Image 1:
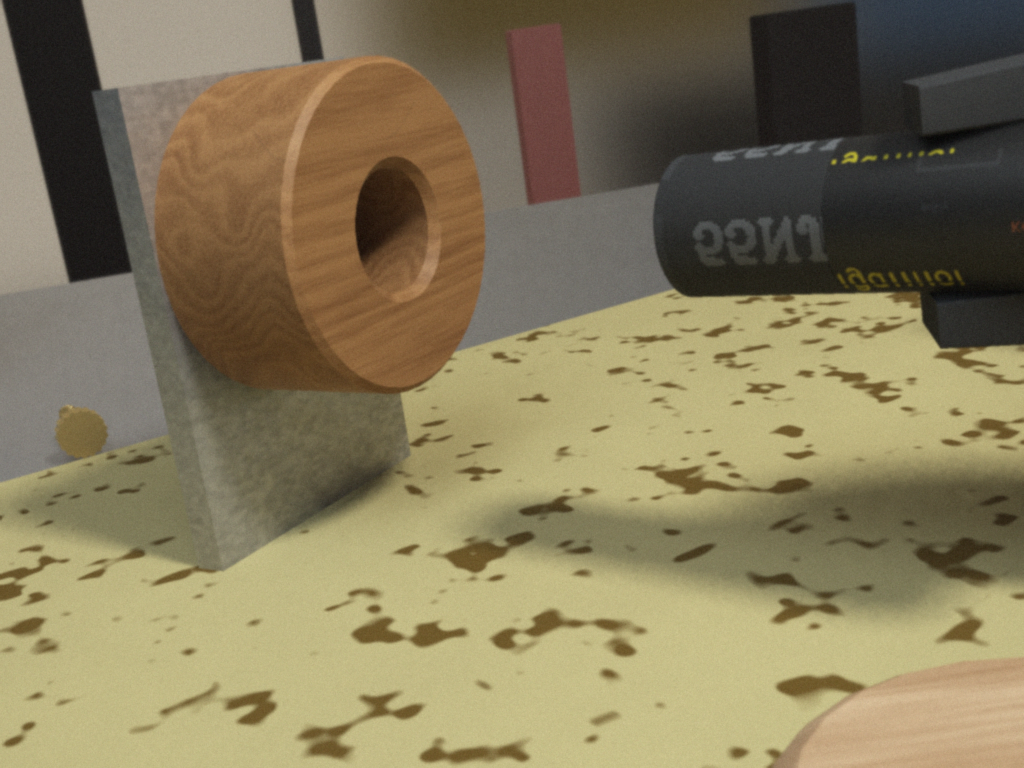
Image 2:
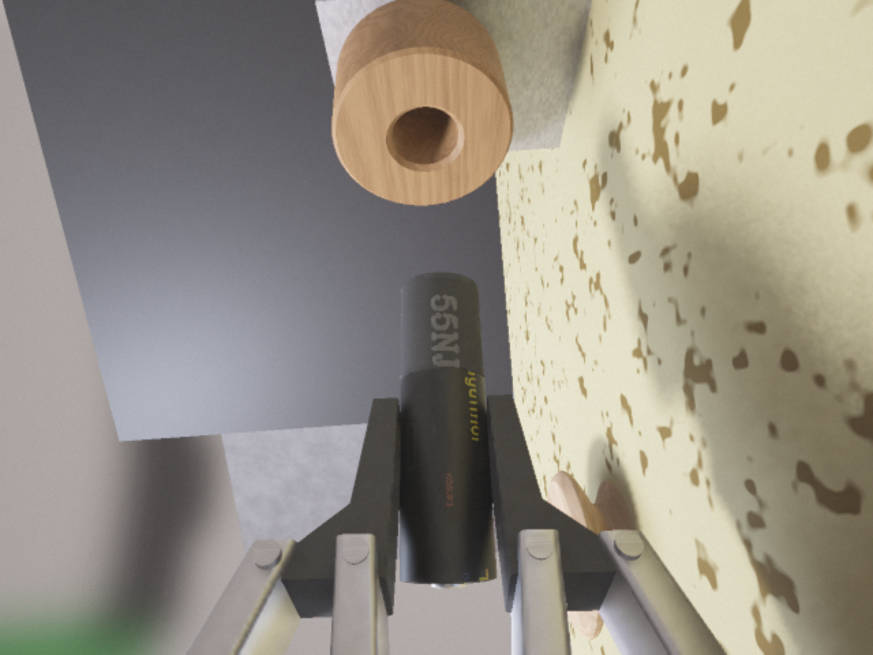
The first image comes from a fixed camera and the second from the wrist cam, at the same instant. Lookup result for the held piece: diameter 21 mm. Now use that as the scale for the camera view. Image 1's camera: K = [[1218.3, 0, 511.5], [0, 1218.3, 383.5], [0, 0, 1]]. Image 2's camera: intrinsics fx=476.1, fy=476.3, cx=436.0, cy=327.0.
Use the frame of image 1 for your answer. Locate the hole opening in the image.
(400, 229)
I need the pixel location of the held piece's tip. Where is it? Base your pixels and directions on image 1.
(689, 226)
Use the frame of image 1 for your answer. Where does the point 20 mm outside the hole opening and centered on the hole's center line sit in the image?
(497, 225)
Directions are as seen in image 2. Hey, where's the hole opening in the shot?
(425, 140)
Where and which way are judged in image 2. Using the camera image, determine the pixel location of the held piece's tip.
(439, 290)
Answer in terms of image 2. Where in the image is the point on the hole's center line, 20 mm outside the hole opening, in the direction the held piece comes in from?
(428, 183)
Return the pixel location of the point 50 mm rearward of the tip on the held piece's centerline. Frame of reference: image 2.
(445, 482)
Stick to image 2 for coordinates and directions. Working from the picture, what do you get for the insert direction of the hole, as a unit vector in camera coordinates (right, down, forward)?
[-0.06, -0.85, 0.52]
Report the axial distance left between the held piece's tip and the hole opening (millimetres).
56 mm
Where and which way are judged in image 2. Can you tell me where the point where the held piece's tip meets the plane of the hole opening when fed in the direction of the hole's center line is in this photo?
(428, 153)
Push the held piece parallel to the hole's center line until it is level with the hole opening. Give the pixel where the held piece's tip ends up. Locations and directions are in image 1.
(384, 240)
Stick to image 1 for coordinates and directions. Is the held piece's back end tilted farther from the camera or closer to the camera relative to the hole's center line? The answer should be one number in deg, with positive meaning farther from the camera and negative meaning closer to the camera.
-8
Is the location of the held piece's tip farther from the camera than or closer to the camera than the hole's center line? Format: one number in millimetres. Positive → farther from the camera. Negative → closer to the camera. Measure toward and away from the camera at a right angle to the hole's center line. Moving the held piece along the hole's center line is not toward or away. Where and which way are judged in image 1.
-5
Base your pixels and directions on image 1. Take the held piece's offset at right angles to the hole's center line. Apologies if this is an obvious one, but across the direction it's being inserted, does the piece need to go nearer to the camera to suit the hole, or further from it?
further
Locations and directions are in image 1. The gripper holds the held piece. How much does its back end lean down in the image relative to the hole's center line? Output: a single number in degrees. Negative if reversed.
-1
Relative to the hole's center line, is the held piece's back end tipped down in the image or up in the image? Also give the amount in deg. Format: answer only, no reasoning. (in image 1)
up, 1°
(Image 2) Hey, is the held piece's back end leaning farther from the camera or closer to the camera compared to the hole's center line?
farther
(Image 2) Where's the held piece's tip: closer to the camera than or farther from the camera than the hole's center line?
farther
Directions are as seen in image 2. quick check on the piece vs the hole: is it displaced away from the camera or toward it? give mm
away from the camera, 5 mm
